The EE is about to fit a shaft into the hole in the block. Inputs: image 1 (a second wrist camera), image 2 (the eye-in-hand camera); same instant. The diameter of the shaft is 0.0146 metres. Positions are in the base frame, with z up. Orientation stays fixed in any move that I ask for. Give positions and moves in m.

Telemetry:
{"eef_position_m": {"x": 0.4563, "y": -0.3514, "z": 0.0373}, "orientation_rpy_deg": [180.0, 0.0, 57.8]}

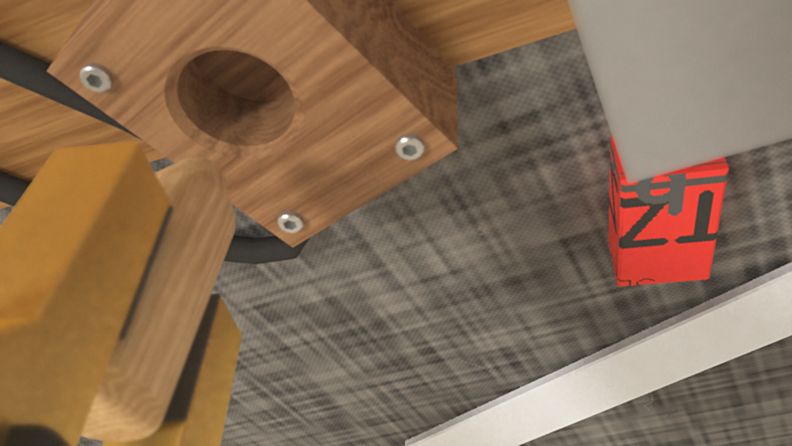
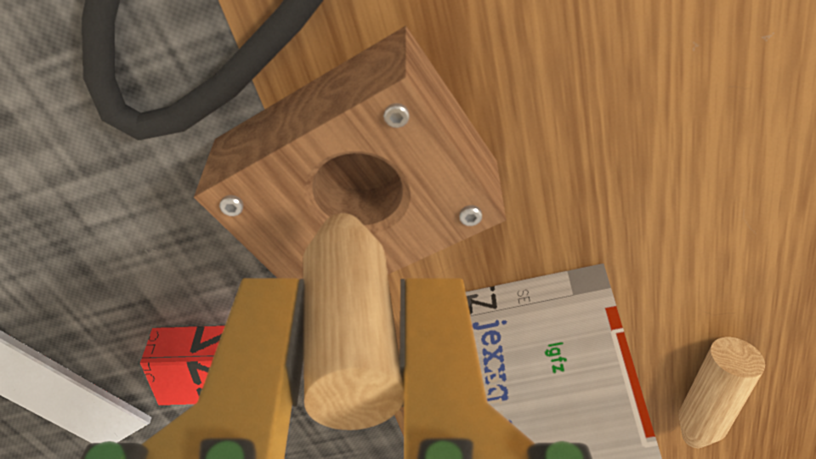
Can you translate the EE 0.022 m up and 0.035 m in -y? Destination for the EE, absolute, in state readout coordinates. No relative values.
{"x": 0.4563, "y": -0.3864, "z": 0.0593}

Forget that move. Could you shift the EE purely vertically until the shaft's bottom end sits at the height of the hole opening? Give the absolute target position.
{"x": 0.4563, "y": -0.3514, "z": 0.0235}
